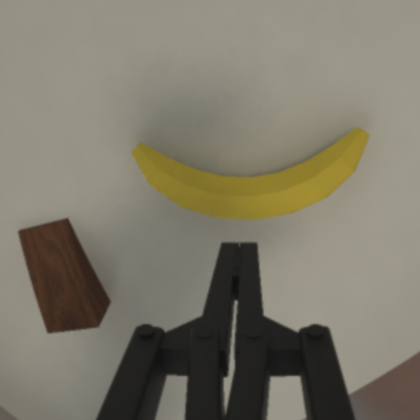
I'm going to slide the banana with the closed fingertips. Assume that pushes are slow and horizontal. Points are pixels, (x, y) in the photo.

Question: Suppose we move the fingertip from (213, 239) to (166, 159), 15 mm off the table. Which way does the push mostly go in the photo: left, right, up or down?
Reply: up

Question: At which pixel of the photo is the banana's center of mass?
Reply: (251, 185)

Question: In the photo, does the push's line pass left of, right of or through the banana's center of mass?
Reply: Left of it

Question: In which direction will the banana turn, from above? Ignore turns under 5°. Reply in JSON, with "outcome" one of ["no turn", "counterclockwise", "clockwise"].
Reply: {"outcome": "clockwise"}
